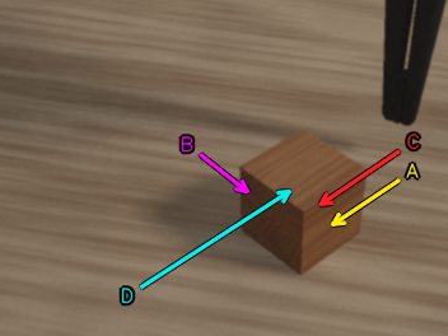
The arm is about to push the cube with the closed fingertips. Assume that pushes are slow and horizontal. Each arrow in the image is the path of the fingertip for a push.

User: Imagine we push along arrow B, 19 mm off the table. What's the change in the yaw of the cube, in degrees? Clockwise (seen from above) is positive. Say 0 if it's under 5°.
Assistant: -20
